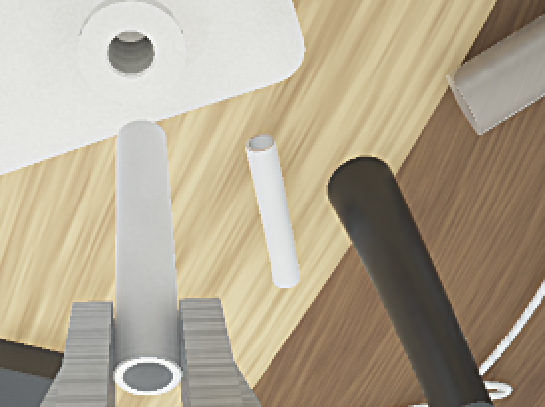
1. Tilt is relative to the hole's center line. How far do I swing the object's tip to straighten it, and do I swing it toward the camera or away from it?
12°, away from the camera
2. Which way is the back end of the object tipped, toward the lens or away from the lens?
Away from the lens
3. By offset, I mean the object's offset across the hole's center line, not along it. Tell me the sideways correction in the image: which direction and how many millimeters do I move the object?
Left, 1 mm
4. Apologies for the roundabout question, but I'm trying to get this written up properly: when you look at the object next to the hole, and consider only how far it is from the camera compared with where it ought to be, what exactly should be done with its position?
Move it closer to the camera
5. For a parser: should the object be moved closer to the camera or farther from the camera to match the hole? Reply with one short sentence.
It should be moved closer to the camera.
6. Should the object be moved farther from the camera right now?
No
